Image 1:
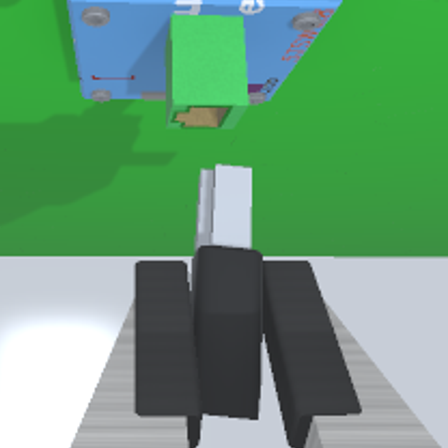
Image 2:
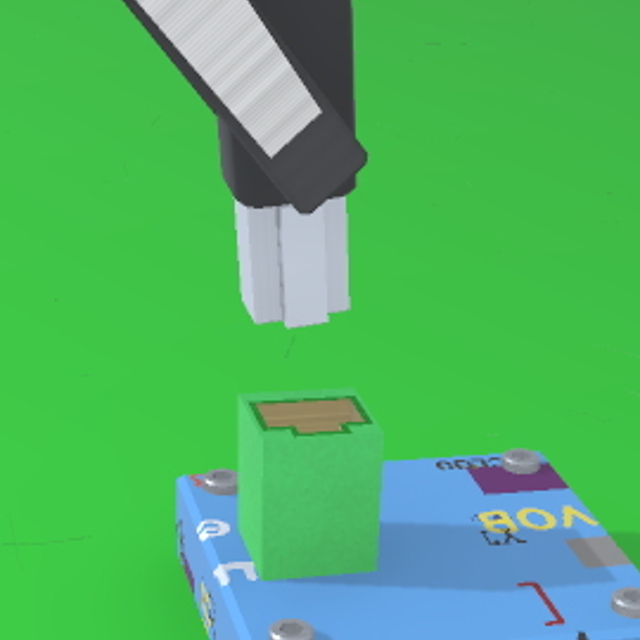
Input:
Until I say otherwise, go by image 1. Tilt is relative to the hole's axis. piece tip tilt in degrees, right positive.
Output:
5

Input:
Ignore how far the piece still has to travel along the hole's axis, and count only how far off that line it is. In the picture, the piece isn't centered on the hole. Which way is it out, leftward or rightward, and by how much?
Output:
Rightward, 4 mm

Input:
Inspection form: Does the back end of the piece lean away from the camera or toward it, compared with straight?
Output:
The back end leans 6° toward the camera.
